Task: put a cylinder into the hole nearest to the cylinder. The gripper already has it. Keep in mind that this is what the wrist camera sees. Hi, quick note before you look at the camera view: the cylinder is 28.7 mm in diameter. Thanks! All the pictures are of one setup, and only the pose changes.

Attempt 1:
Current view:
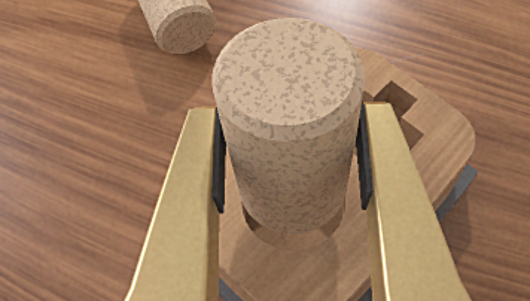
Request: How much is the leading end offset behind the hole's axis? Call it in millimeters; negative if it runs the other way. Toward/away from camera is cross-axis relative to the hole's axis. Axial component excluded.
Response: -0.1
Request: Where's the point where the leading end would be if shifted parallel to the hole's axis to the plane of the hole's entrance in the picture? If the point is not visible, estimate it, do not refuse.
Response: (293, 200)

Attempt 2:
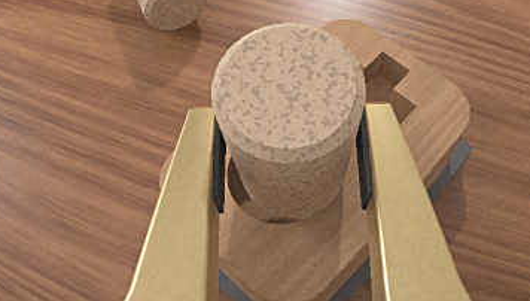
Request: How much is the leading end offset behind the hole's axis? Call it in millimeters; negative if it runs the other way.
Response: 0.6
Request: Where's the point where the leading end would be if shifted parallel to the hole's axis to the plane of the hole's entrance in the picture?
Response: (293, 170)

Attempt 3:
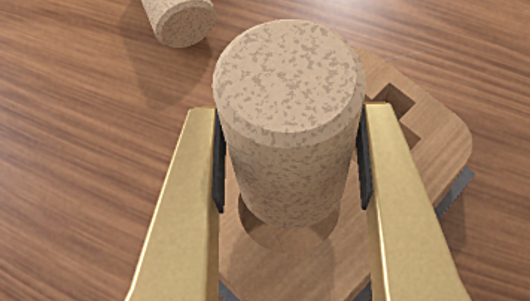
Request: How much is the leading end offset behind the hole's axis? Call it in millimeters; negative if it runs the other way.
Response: 2.4
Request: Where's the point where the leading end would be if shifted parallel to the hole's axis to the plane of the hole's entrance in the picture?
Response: (292, 196)

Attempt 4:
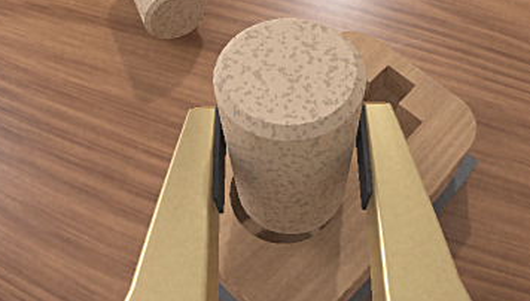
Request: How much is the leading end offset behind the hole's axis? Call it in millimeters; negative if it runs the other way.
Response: 0.6
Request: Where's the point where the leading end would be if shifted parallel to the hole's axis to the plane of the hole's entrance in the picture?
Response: (291, 189)

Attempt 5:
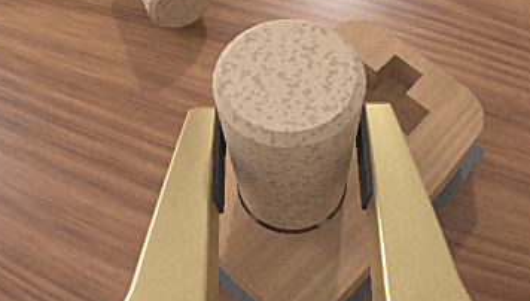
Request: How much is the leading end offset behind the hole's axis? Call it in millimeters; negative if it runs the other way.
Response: 0.0
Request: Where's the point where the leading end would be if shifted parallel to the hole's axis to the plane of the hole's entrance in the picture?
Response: (292, 181)

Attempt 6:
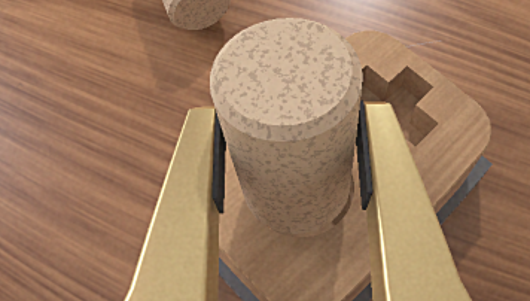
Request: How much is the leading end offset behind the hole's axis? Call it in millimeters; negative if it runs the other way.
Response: -1.9
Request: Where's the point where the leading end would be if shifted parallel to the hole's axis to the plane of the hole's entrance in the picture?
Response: (296, 192)
